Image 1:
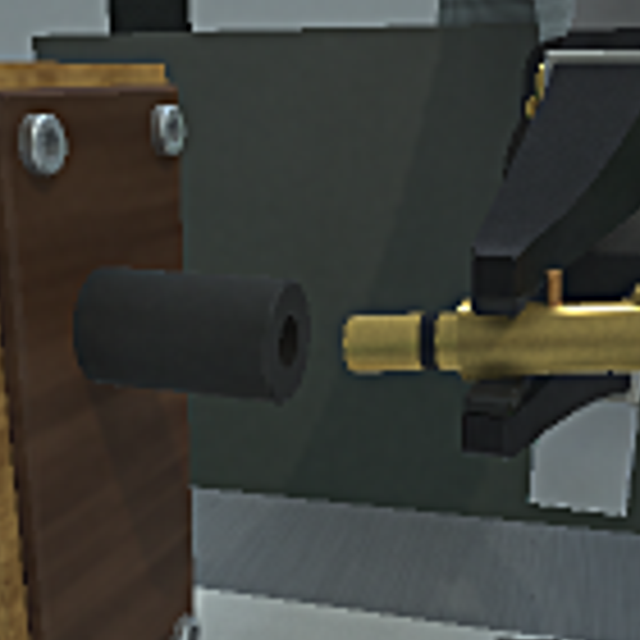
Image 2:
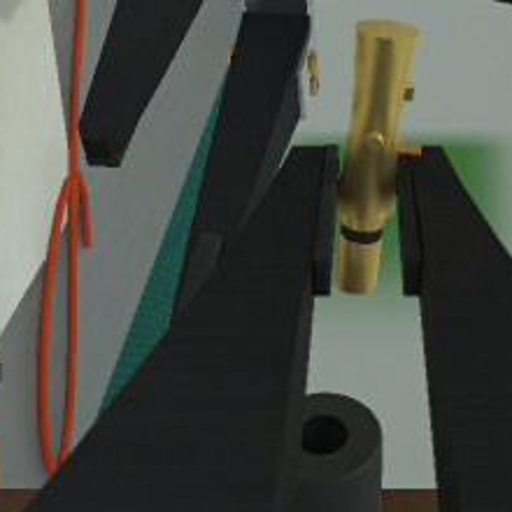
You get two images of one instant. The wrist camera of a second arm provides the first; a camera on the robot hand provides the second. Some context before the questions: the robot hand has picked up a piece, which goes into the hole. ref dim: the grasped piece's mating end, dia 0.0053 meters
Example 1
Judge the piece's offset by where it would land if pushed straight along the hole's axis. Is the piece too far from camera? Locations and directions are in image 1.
No

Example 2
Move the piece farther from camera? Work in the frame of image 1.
Yes

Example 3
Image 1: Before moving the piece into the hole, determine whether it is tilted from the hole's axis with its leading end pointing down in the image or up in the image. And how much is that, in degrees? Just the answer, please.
down, 6 deg

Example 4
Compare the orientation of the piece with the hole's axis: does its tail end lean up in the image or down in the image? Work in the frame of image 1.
up

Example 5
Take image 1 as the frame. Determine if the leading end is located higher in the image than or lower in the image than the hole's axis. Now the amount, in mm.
0 mm

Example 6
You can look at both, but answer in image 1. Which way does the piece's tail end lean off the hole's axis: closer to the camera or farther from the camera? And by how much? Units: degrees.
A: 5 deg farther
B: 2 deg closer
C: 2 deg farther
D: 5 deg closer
B

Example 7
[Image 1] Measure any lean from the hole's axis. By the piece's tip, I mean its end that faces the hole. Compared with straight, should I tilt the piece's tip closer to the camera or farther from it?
Closer to the camera.
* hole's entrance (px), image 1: (290, 342)
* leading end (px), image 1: (352, 344)
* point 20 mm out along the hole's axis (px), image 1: (468, 358)
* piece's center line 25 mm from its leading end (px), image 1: (627, 336)
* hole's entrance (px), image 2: (321, 433)
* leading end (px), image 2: (354, 282)
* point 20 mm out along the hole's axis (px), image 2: (319, 279)
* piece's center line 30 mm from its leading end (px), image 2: (383, 58)
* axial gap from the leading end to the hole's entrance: 11 mm
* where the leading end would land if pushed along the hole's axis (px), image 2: (355, 359)
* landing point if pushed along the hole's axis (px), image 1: (244, 334)
